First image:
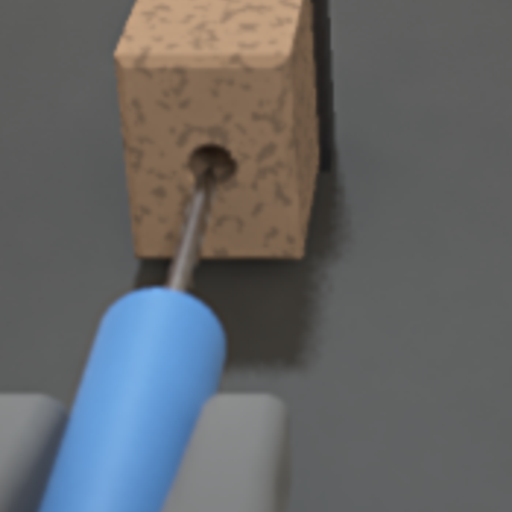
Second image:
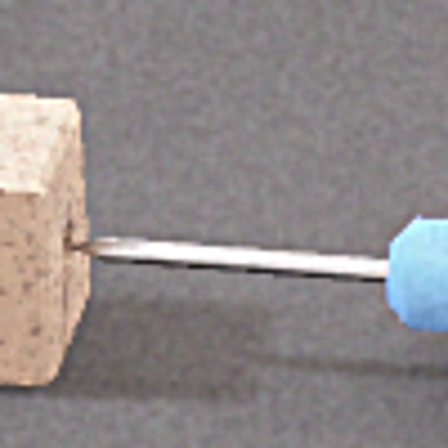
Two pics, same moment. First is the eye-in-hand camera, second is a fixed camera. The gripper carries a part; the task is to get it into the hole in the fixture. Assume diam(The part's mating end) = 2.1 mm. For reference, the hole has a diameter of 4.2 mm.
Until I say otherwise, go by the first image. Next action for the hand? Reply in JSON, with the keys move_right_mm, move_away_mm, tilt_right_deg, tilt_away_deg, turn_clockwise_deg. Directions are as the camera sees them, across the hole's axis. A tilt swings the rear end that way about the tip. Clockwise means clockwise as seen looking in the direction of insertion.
{"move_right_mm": 0.1, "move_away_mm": 0.0, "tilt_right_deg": 0, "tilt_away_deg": 0, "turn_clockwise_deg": 0}
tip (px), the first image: (210, 168)
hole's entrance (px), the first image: (211, 167)
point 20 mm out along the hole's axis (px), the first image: (182, 272)
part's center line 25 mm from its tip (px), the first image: (173, 303)
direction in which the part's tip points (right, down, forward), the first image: [0.00, -0.51, 0.86]
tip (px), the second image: (70, 246)
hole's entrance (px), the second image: (68, 246)
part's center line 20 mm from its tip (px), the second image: (288, 263)
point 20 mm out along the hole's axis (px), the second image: (286, 263)
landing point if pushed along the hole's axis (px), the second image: (68, 246)
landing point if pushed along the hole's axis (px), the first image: (210, 167)

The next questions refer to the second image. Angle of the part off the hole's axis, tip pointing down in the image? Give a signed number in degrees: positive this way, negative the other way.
0

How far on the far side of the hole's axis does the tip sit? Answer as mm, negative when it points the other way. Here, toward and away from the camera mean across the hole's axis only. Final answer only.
-0.1
